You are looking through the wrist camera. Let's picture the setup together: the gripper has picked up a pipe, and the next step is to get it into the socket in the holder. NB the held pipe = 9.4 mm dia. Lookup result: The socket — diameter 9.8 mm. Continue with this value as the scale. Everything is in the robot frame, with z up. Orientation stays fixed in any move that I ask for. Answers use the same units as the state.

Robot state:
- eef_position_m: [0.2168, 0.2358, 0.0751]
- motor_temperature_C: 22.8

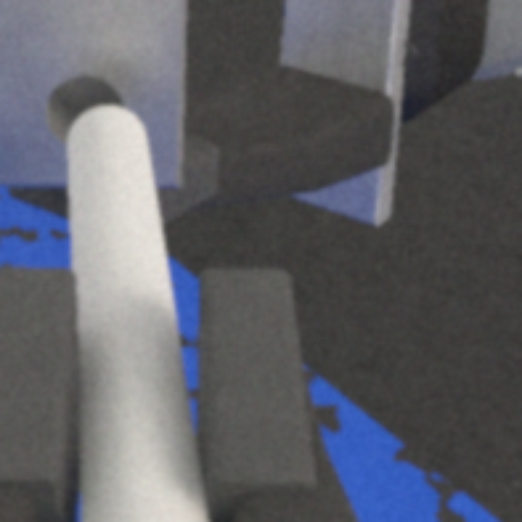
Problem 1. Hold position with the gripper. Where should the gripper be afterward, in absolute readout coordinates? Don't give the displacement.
[0.2168, 0.2358, 0.0751]
